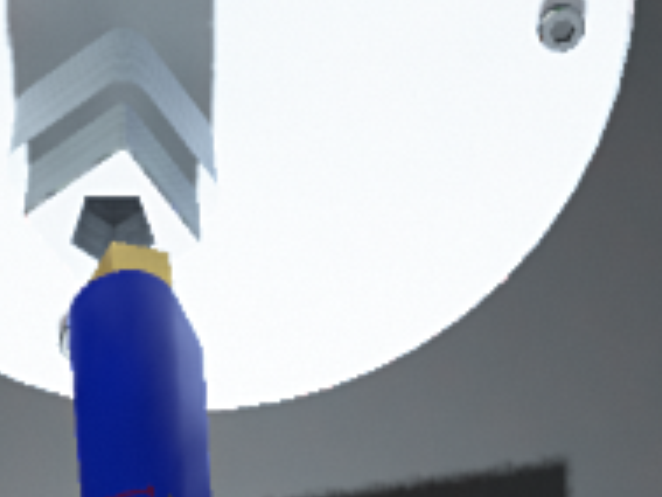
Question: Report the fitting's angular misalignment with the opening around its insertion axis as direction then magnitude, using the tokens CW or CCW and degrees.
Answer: CW 12
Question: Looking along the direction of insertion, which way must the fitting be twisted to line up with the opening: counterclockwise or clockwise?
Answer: counterclockwise
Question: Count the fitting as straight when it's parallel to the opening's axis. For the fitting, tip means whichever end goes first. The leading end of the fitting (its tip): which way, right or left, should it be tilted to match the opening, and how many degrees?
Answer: Right, 2°
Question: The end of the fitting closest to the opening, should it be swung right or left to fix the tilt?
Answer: It should be swung right.
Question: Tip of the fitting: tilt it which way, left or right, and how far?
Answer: 2° to the right
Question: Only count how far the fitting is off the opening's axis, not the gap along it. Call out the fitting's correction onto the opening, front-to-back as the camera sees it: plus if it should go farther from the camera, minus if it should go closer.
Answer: +4.9 mm
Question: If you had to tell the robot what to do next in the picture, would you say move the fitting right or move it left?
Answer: I'd say move it left.
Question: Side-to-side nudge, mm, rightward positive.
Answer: -1.7 mm
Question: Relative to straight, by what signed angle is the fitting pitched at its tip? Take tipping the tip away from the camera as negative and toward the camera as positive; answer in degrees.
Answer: +2°
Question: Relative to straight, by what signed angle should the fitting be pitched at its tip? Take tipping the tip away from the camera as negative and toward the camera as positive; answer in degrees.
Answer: -2°
